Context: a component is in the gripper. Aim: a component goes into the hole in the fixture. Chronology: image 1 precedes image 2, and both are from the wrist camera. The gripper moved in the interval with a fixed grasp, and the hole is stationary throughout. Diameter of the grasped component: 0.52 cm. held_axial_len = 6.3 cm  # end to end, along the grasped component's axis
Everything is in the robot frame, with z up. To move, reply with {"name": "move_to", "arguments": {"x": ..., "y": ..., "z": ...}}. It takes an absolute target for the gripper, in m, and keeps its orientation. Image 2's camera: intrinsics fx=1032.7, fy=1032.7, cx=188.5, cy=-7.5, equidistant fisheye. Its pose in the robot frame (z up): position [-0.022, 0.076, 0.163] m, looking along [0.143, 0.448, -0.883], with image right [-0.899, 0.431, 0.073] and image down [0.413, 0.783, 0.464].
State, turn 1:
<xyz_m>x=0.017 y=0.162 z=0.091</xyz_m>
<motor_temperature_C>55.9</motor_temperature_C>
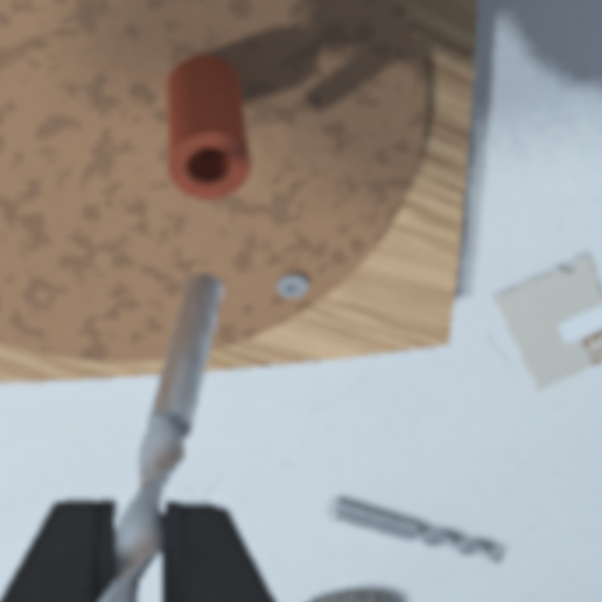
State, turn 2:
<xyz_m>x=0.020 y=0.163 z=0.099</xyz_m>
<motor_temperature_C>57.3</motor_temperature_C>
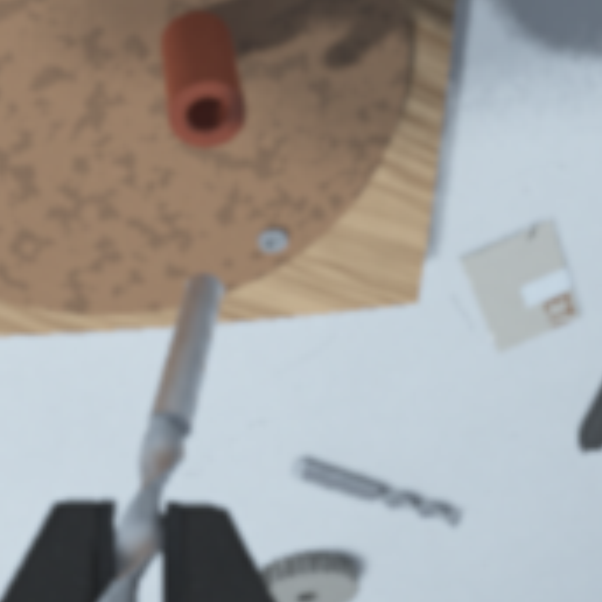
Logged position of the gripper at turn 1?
x=0.017 y=0.162 z=0.091

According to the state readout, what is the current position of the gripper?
x=0.020 y=0.163 z=0.099

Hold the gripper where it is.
{"name": "move_to", "arguments": {"x": 0.020, "y": 0.163, "z": 0.099}}
